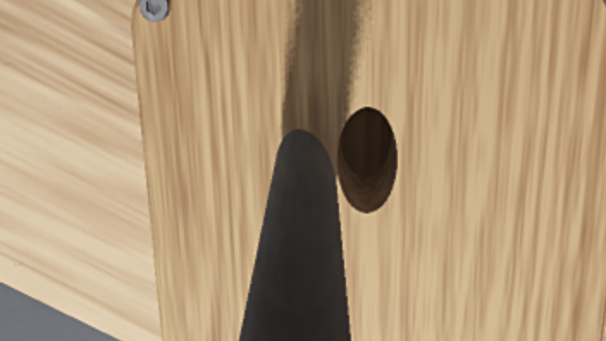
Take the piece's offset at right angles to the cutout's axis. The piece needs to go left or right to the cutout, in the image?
Right
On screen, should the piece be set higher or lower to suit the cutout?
higher
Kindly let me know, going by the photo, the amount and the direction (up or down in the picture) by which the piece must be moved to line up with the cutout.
Up, 3.0 mm
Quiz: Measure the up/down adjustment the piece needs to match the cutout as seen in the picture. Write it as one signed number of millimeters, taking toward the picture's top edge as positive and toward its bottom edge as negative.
+3.0 mm
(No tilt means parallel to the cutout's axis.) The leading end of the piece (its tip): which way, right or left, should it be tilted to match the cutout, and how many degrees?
Right, 3°
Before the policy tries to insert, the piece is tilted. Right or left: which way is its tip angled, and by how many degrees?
Left, 3 degrees
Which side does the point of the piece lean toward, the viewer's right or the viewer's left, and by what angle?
The viewer's left, 3°
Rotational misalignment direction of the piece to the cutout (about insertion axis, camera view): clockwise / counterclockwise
counterclockwise
